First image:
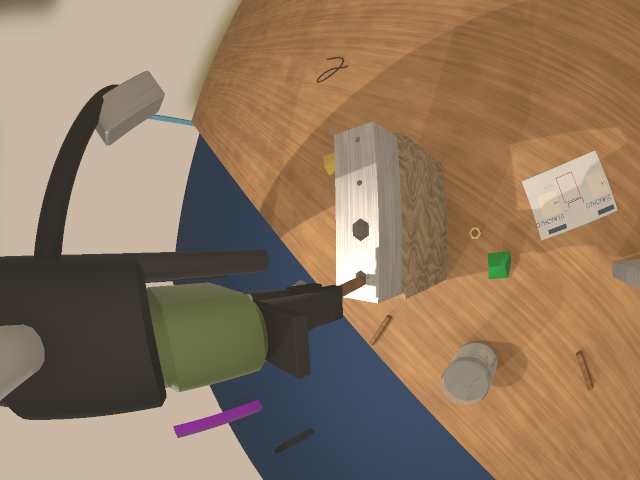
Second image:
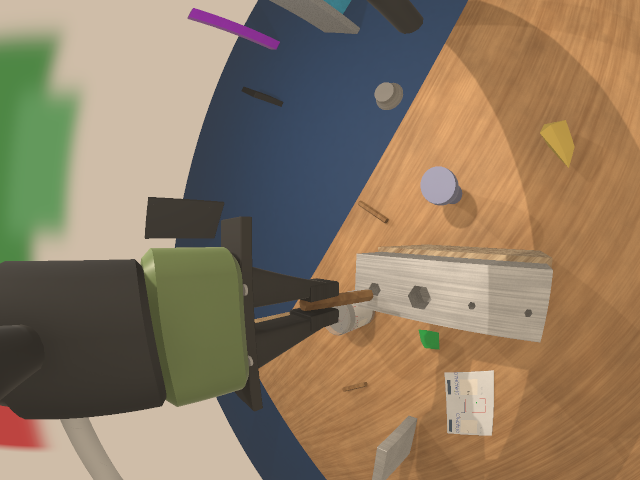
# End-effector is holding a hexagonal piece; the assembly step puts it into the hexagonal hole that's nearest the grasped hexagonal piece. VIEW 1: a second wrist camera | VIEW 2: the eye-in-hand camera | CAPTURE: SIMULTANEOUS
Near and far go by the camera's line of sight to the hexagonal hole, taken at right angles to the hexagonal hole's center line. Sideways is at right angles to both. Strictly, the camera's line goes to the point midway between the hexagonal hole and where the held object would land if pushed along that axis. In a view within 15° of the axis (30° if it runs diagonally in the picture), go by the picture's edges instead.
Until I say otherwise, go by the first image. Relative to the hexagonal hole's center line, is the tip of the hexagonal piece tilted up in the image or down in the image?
Up

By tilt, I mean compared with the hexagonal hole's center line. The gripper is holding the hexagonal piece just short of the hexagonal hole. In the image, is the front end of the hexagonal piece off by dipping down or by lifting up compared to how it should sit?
up

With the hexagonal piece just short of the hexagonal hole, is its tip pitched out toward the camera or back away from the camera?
Out toward the camera

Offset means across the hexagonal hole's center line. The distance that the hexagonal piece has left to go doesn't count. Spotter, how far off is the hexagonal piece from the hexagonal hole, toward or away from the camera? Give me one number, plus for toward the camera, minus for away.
+3.1 mm

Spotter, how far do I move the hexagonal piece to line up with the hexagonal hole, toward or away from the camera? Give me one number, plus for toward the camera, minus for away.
-3.1 mm
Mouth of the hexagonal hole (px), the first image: (360, 277)
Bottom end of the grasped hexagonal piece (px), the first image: (361, 280)
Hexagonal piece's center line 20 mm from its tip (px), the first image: (344, 289)
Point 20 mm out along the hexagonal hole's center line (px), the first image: (343, 280)
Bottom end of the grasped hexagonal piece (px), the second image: (369, 294)
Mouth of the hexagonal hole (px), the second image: (374, 289)
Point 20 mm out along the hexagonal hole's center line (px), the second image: (357, 294)
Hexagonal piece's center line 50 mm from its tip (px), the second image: (310, 303)
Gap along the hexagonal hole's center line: 3.5 mm
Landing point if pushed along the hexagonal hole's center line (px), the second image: (372, 294)
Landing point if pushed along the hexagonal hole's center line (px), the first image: (364, 280)

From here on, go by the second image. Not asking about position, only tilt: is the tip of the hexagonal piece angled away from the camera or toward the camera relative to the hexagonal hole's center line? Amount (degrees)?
Toward, 9°

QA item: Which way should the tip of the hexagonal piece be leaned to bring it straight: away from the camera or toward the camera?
The tip should be leaned 9° away from the camera.

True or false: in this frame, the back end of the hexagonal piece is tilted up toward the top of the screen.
True

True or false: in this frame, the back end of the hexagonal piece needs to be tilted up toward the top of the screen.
False
